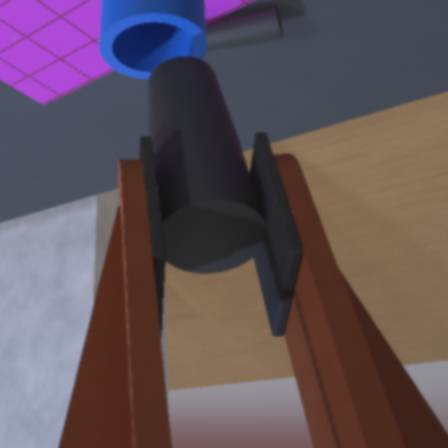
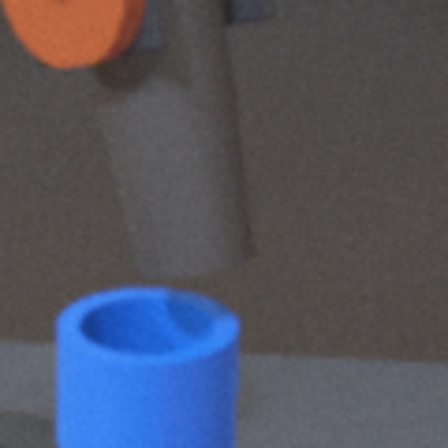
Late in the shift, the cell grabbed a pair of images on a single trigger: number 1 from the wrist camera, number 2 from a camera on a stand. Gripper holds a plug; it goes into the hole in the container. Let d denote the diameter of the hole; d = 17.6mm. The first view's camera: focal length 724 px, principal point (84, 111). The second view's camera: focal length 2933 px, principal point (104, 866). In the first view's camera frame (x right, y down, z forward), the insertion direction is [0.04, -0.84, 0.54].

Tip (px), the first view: (181, 84)
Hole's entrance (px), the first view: (152, 48)
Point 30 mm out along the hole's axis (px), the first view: (154, 173)
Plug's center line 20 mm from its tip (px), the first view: (193, 147)
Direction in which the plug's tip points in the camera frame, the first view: [-0.01, -0.63, 0.78]
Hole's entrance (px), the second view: (147, 325)
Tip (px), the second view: (198, 265)
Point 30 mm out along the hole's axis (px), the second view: (148, 97)
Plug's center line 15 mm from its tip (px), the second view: (176, 146)
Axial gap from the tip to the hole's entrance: 7.1 mm
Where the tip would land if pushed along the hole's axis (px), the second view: (197, 317)
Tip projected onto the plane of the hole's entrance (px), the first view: (180, 57)
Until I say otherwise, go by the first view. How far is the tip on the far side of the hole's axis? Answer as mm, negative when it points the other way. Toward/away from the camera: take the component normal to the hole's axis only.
3.6
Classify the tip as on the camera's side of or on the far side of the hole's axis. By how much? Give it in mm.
3.6 mm to the far side
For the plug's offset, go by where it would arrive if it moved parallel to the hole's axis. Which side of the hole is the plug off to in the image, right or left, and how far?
Right, 5.9 mm
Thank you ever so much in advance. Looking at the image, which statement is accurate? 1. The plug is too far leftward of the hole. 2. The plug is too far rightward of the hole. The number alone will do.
2
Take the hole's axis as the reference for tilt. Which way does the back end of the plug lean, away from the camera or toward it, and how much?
Toward the camera, 18 degrees.
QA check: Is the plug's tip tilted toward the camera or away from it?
The tip is tilted 18° away from the camera.
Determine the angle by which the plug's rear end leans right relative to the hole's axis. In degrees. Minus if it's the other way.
5
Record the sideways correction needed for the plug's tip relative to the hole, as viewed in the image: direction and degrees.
Right, 5°
